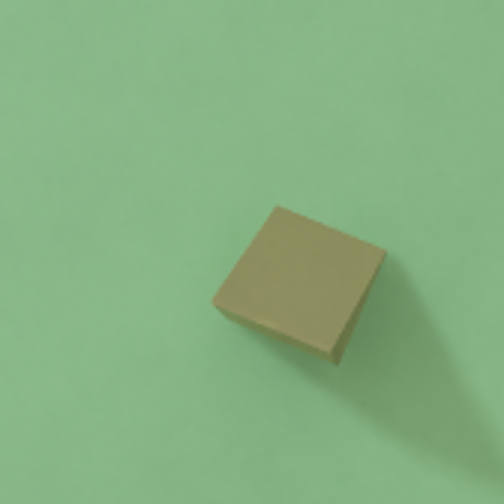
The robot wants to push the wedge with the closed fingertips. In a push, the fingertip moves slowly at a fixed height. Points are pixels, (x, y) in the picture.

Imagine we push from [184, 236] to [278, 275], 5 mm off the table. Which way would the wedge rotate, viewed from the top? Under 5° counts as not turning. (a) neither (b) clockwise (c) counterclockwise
b
